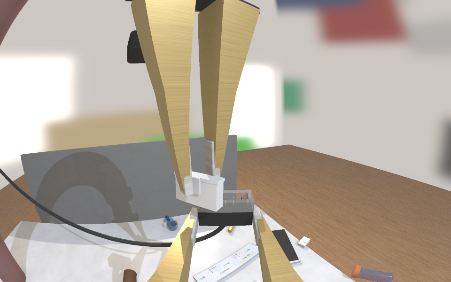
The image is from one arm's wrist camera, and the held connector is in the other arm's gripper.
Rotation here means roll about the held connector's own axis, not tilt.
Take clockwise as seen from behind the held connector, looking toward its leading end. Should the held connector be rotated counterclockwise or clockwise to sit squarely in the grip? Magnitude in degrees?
clockwise, 26°
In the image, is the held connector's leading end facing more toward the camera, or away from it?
away
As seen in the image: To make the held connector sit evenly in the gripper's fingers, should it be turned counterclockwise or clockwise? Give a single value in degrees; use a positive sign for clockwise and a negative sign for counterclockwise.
26
